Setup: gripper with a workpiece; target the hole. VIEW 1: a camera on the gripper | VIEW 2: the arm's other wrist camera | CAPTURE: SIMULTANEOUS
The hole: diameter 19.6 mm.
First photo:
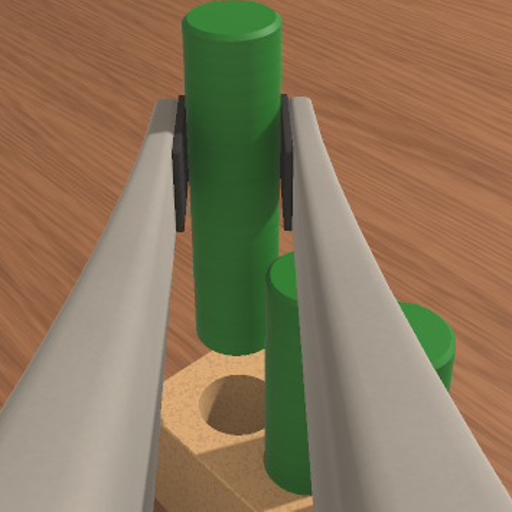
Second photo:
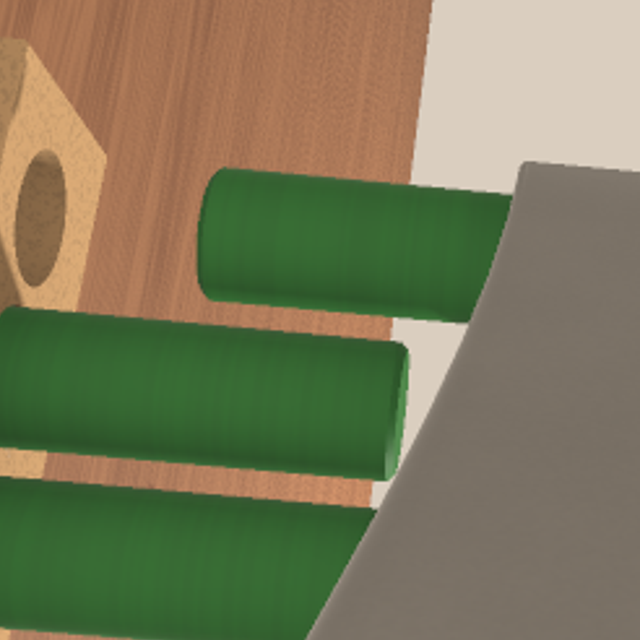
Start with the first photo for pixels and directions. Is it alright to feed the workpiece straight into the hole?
Yes. It's lined up and straight, so slide it straight in.
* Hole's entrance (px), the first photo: [238, 403]
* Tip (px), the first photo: [237, 329]
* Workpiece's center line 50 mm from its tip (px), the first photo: [233, 144]
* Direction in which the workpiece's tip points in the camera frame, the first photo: [0.02, 0.87, 0.49]
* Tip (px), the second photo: [211, 233]
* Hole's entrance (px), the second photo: [41, 218]
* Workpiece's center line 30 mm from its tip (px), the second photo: [423, 253]
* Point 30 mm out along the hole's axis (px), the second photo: [255, 238]
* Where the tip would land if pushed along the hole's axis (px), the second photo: [41, 217]
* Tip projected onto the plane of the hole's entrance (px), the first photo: [238, 403]
